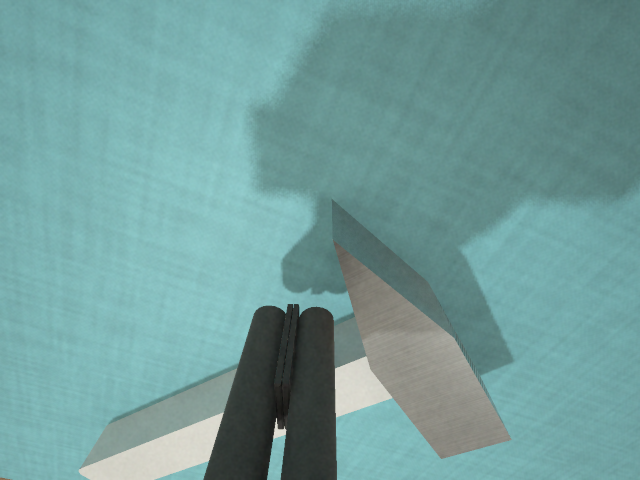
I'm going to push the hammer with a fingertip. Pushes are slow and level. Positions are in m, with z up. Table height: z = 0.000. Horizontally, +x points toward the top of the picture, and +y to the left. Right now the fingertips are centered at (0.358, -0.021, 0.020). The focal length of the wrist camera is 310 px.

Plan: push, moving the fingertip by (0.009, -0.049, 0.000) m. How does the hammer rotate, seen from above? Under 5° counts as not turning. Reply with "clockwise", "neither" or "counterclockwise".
clockwise

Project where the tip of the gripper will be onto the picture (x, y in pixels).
(436, 308)

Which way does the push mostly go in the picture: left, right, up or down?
right
